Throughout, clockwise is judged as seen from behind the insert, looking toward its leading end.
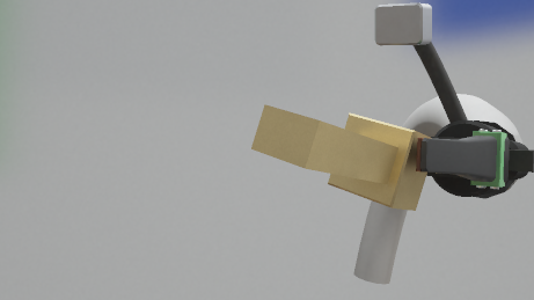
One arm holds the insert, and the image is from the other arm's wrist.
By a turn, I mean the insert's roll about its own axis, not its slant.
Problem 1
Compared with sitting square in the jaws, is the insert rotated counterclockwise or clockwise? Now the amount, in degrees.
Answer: Counterclockwise, 13 degrees
